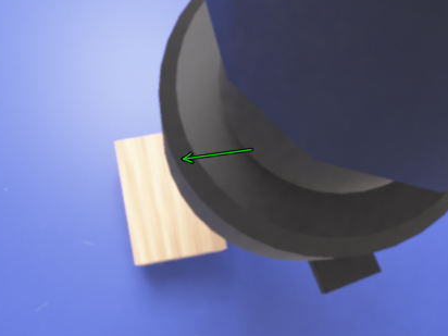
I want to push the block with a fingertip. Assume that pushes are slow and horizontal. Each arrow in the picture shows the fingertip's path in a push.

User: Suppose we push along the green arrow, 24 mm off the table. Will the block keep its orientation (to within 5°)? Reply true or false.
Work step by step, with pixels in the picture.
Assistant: The push goes from (251, 149) to (183, 159).
In the picture, it goes mostly left.
The center of mass is at (170, 199).
The push's line passes above the center of mass.
Pushing left, above the center of mass, turns it counterclockwise.
Answer: false
